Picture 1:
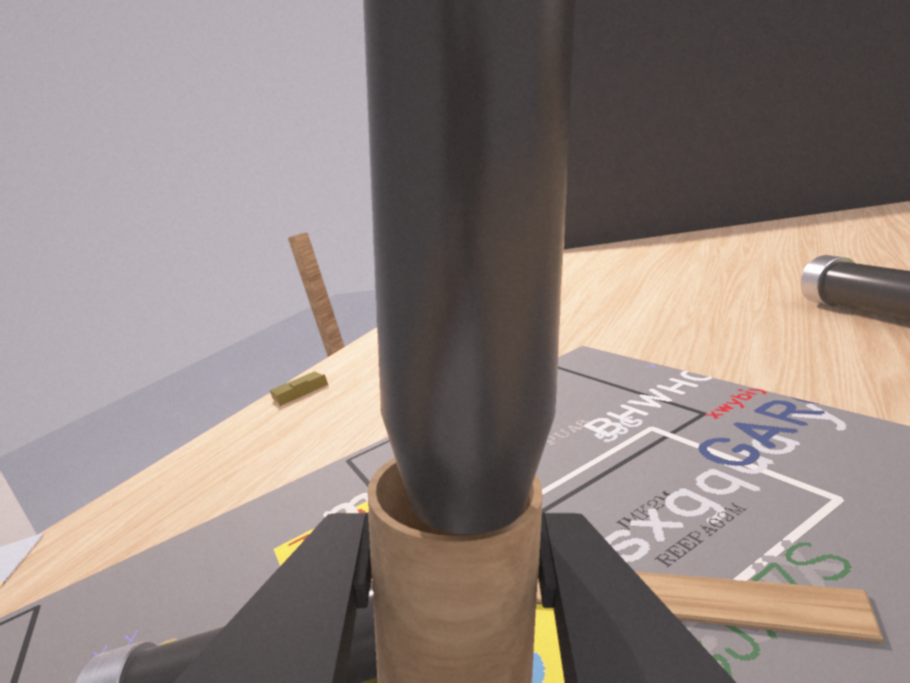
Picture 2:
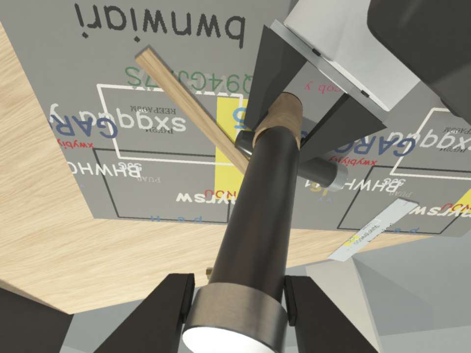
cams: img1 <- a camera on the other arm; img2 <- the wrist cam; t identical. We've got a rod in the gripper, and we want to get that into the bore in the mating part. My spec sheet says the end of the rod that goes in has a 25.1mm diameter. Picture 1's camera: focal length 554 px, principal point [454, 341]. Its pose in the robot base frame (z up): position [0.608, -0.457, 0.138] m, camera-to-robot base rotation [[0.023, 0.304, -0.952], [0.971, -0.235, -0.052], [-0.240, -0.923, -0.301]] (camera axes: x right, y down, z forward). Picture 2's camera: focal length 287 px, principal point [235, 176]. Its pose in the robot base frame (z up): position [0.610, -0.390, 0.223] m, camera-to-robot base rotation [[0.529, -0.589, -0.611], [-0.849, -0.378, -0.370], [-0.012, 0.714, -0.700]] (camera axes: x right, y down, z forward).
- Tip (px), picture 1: [467, 499]
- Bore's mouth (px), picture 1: [454, 485]
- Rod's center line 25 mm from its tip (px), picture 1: [467, 340]
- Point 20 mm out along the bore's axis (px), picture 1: [454, 370]
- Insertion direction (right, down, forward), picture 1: [0.00, 0.95, 0.30]
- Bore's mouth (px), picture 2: [275, 146]
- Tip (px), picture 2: [279, 139]
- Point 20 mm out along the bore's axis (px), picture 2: [271, 165]
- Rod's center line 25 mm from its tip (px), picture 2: [273, 164]
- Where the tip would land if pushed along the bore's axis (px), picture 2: [279, 138]
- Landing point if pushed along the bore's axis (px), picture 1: [467, 506]
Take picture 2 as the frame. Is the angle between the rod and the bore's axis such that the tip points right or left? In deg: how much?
1 degree right
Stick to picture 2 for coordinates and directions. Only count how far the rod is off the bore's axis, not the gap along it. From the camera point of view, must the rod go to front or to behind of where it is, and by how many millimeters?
To behind, 6.0 mm
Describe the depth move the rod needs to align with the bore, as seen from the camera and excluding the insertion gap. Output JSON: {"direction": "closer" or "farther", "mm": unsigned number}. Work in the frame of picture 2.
{"direction": "farther", "mm": 6.0}
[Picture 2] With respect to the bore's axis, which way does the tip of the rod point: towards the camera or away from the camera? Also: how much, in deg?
2 degrees towards
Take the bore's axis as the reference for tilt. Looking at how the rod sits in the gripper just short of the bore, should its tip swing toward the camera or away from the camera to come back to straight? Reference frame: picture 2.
Its tip should swing 2° away from the camera.
